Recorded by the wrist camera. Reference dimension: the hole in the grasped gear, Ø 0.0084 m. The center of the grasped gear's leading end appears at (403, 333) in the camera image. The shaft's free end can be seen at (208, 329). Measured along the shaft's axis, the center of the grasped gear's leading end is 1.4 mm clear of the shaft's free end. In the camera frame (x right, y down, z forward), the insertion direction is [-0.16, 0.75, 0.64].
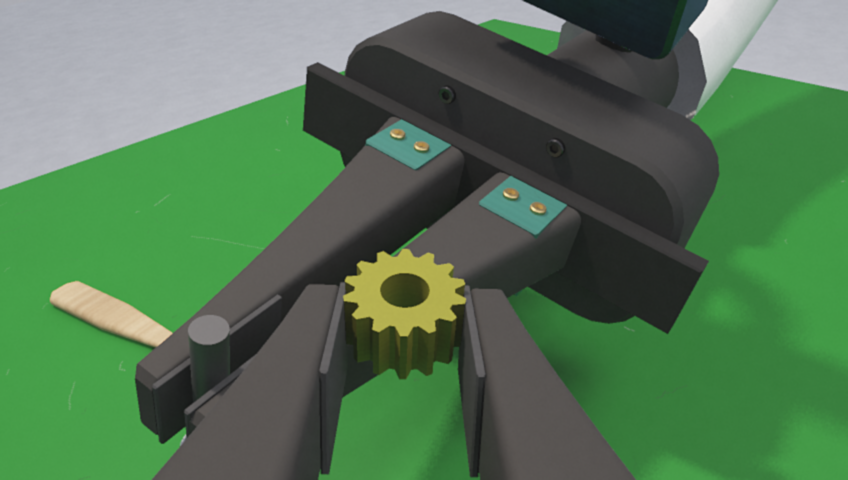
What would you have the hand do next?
Tilt the grasped gear's back end 7° to the right, pivoting on its leading end. Move the grasped gear 34 mm to the left and 1 mm nearer to the camera. Then guide it straight on.
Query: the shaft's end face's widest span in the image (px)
41
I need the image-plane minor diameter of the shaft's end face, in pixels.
29
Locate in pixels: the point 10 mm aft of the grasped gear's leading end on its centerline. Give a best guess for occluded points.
(404, 293)
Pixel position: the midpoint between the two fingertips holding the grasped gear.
(403, 327)
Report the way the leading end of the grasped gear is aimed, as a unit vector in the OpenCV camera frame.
[-0.04, 0.76, 0.65]
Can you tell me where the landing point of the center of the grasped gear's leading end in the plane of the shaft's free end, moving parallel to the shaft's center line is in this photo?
(402, 338)
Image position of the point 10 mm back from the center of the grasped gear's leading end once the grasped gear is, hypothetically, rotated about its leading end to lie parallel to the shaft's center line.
(412, 293)
